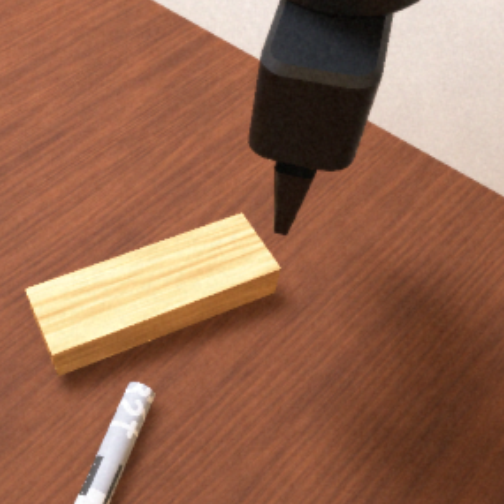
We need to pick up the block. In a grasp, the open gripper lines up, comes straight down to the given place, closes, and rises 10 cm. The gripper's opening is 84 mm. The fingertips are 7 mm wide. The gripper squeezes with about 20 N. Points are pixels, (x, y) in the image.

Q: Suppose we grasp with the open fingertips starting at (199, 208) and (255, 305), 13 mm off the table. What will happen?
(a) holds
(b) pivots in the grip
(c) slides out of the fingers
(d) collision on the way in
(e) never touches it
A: a
